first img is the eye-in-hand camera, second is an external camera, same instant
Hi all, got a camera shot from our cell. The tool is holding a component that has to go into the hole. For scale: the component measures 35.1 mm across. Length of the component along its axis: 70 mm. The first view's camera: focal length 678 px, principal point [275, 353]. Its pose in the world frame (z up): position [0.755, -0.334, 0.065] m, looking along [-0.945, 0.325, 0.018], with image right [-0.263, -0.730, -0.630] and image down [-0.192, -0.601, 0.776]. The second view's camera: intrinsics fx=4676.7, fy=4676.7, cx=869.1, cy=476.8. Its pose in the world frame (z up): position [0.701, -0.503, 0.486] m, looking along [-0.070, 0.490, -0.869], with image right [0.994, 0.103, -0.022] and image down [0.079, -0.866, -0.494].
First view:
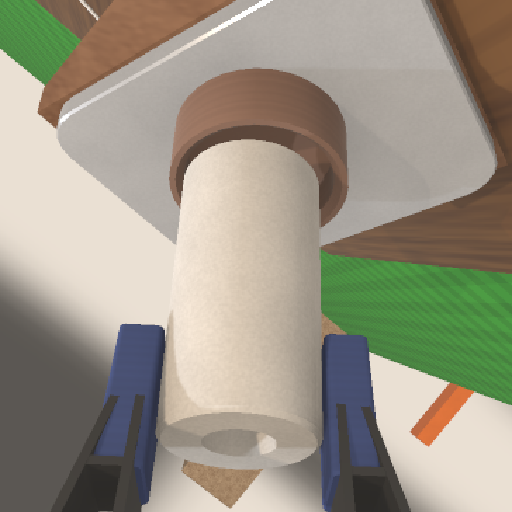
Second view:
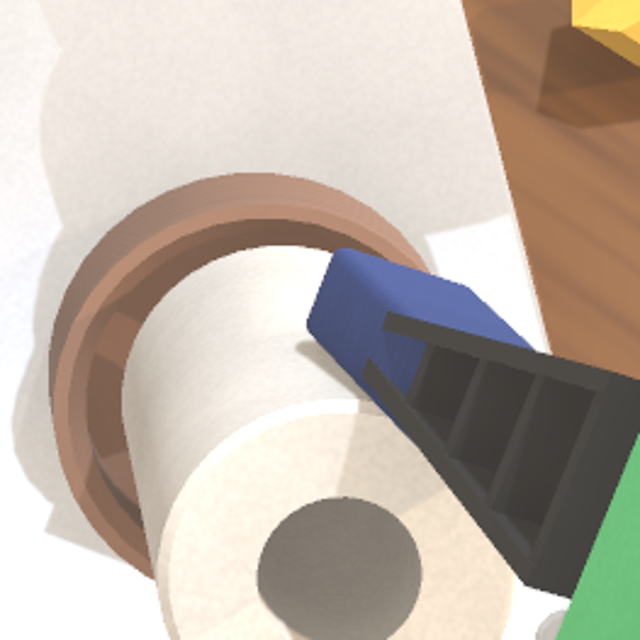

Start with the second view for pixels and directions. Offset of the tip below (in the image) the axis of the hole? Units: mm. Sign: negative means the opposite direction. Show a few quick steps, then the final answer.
Tip at [280, 399], hole at [265, 408]
Gap along the axis ≈ 1.7 mm
Pushed straight in, it lands at [279, 395]
Its miss has a component of 12.0 px up in the image
Scale that way ≈ 8.67 px/mm
Offset = 12.0 / 8.67 = 1.4 mm
Final answer: -1.4

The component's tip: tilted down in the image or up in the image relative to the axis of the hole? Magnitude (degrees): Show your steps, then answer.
Tip at [280, 399]
50 mm back along its center line: [321, 521]
If it were straight, that would be at [320, 520]
The difference has a component of 0.4 px down in the image
At about 9.5 px/mm, that's 0.4 / 9.5 = 0.0 mm
Its rear end leans asin(0.0 / 50) = 0° that way
Final answer: 0°
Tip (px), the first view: [251, 190]
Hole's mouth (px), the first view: [258, 188]
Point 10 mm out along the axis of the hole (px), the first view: [257, 218]
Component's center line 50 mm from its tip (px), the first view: [243, 360]
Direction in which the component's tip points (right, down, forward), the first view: [0.02, -0.88, 0.48]
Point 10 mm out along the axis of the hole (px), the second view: [272, 431]
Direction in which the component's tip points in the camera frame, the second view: [-0.20, -0.26, 0.94]
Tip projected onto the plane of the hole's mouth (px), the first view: [251, 185]

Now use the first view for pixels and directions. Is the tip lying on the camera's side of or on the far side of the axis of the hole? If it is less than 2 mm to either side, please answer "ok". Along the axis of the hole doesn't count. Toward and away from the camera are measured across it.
ok

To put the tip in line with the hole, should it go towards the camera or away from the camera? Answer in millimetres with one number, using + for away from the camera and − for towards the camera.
1.0
